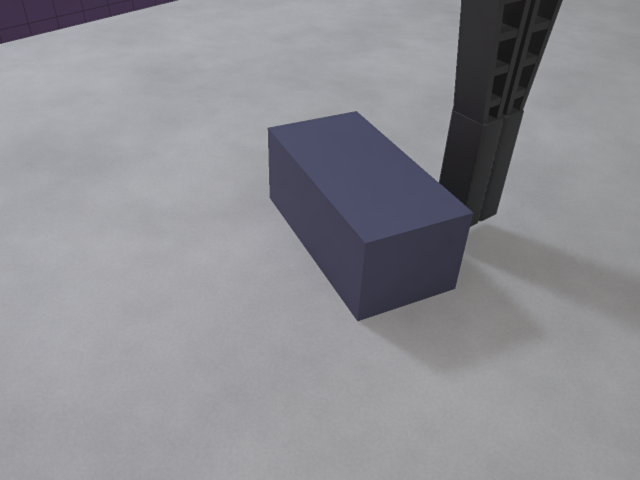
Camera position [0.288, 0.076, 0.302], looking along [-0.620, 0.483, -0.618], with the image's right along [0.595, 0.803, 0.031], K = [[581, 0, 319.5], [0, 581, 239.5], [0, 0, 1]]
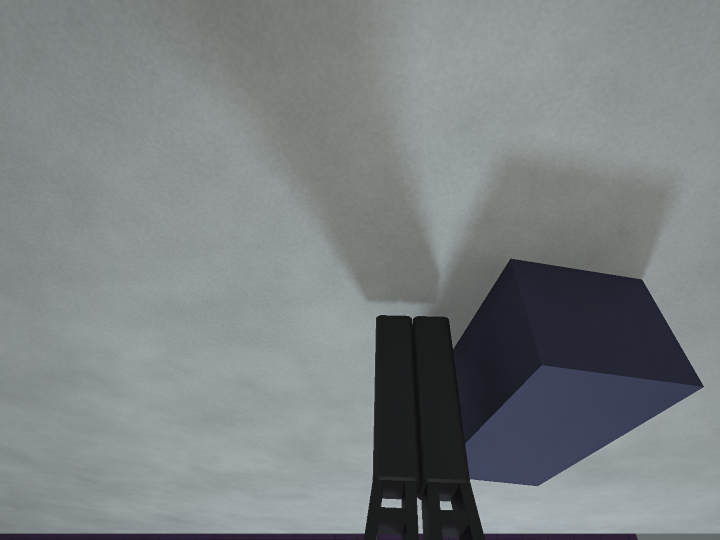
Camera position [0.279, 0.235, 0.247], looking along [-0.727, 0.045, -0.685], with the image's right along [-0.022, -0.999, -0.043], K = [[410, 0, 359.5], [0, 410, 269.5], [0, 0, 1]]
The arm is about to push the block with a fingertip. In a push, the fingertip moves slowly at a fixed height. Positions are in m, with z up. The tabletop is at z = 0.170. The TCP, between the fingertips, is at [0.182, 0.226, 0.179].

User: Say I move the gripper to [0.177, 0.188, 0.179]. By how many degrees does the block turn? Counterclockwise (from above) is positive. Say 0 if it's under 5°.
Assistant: -33

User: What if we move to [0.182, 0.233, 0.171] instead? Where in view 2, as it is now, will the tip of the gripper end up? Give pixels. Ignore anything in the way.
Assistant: [387, 307]

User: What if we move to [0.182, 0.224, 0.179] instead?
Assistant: [418, 330]

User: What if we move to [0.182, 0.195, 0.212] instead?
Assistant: [554, 454]
